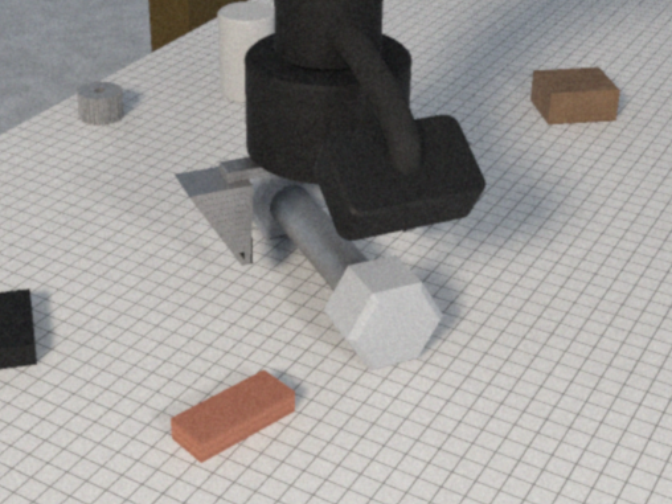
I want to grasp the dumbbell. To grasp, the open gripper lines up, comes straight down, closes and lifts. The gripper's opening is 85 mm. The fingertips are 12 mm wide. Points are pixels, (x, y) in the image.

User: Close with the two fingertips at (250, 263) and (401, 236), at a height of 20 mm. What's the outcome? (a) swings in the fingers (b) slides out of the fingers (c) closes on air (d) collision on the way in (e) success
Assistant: e
